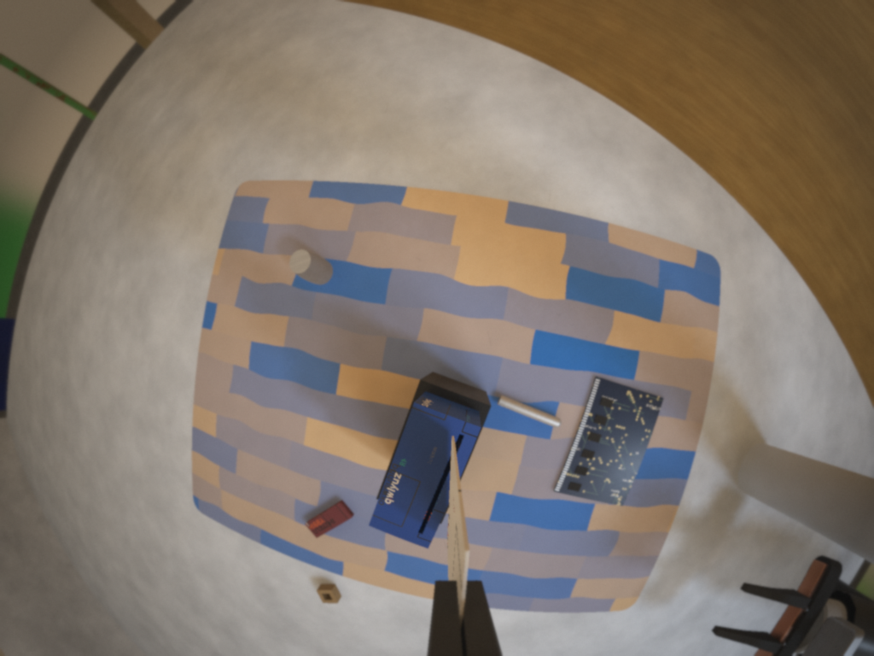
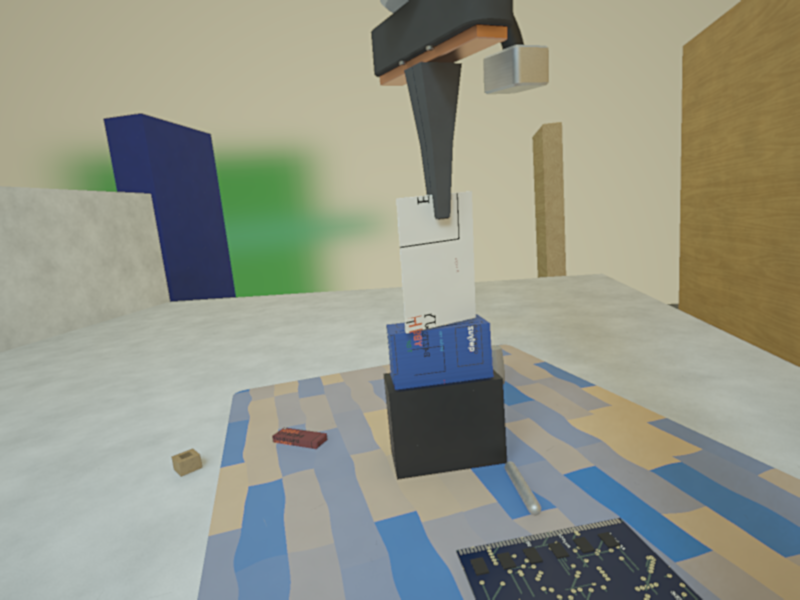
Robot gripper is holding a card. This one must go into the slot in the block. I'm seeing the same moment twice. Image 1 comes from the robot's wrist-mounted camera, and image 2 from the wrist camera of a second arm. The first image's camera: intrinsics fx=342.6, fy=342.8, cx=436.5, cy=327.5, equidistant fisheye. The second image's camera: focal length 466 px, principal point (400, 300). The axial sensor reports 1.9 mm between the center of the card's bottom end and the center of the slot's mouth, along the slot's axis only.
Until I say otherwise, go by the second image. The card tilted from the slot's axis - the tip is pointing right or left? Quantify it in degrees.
1° left
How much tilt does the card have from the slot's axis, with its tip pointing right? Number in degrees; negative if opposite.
-1
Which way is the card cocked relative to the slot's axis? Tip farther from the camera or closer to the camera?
Farther
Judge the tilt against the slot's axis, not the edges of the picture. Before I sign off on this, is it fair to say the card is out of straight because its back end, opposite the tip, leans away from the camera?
No
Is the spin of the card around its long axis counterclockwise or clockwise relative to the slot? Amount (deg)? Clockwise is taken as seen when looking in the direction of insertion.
18° counterclockwise
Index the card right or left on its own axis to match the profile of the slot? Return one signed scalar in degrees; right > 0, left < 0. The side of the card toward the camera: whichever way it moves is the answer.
-18
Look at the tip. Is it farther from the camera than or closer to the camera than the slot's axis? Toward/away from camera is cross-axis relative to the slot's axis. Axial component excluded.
Closer
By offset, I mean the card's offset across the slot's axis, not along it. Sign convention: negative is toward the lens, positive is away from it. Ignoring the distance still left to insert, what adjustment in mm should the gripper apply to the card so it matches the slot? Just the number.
5
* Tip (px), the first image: (450, 491)
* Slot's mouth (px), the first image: (439, 487)
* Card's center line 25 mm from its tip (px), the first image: (452, 517)
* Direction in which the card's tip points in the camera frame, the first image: [0.01, 0.03, 1.00]
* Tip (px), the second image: (441, 325)
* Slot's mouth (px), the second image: (439, 326)
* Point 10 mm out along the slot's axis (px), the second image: (438, 312)
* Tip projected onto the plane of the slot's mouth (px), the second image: (442, 327)
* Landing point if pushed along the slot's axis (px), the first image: (450, 489)
